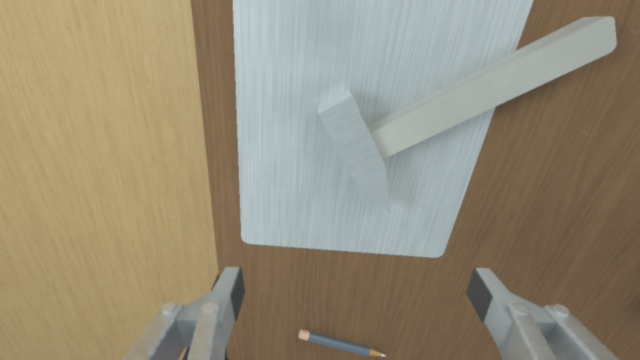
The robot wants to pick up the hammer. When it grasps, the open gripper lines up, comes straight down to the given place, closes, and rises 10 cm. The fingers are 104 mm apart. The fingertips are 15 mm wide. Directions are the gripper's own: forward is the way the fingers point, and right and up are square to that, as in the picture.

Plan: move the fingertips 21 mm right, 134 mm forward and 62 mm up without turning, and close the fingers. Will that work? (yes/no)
no

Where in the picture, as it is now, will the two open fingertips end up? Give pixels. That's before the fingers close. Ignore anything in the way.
(302, 87) and (439, 88)
